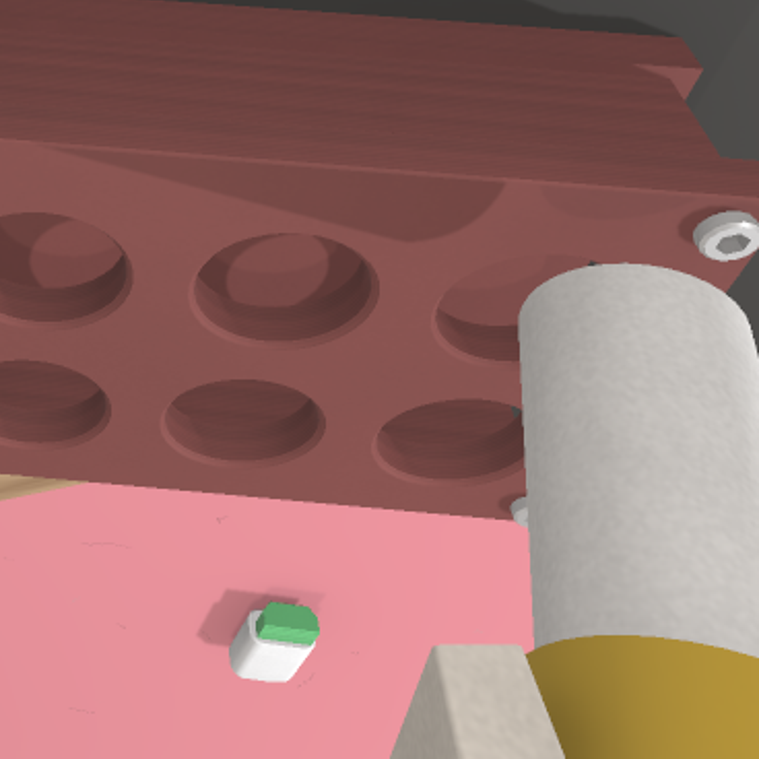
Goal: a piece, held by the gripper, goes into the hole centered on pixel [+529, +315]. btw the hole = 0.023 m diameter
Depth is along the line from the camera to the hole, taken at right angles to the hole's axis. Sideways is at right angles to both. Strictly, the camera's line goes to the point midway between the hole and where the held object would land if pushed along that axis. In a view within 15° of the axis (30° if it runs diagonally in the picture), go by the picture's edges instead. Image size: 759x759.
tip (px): [628, 325]
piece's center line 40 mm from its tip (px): [688, 726]
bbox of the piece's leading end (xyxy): [529, 263, 736, 382]
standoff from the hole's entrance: 14 mm
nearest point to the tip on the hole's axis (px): [565, 411]
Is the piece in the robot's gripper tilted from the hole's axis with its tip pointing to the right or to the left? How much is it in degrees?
right, 13°
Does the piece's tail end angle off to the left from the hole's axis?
yes
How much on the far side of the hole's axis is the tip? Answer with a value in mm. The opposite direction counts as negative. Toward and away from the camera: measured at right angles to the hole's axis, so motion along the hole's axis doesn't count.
-14
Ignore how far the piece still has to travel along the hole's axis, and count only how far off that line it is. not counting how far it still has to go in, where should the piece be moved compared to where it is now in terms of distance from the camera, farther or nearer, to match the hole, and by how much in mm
farther, 14 mm
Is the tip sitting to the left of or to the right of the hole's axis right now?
right
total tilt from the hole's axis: 15°
